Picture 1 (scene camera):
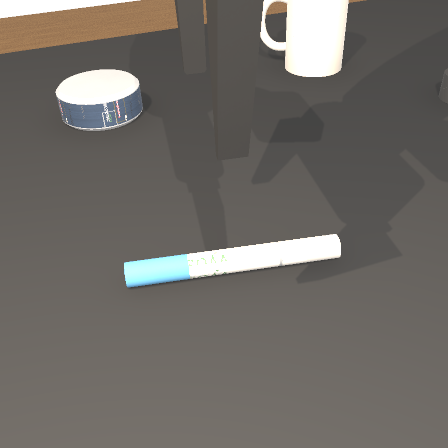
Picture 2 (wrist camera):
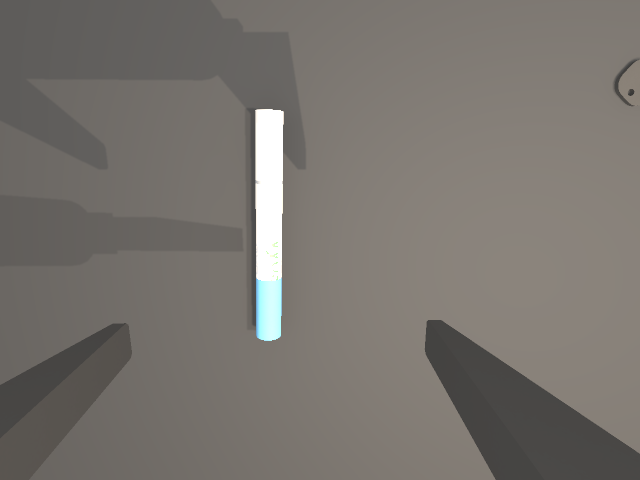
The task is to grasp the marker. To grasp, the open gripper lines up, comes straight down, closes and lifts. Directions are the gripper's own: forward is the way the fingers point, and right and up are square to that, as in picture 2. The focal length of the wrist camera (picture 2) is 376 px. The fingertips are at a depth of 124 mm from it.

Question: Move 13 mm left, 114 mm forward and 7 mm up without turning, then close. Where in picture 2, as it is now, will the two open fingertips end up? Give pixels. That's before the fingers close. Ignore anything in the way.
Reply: [193, 239] and [350, 238]

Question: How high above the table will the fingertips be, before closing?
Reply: 8 mm

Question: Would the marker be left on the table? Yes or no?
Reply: No

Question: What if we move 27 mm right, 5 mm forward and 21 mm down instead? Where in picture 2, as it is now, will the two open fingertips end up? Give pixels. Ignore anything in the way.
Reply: [221, 385] and [492, 381]

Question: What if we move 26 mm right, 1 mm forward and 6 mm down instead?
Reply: [212, 353] and [499, 349]

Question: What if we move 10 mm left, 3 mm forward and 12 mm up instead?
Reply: [98, 302] and [395, 300]

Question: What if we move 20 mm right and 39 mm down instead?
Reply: [201, 439] and [474, 434]

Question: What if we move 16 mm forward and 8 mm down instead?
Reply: [152, 338] and [411, 335]

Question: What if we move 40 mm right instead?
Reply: [252, 337] and [542, 334]

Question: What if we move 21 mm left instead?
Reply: [63, 338] and [361, 335]
